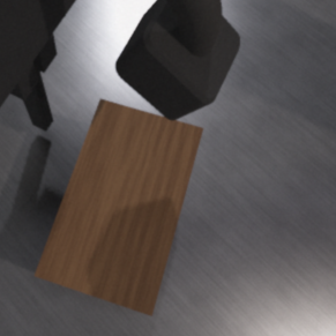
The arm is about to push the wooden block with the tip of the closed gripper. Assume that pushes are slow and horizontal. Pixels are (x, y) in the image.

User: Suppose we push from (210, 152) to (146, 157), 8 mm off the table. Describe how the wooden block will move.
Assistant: It slides, and turns counterclockwise by about 25° (seen from above).
